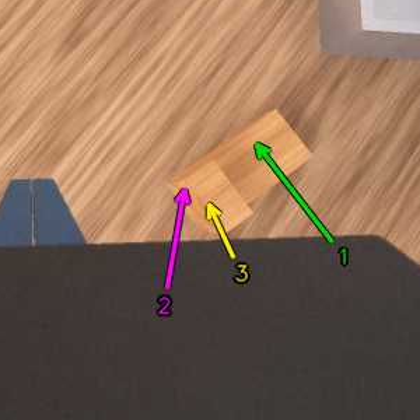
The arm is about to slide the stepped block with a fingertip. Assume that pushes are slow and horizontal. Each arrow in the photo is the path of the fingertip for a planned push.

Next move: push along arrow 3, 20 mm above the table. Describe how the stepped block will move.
It slides, and turns clockwise by about 20° (seen from above).
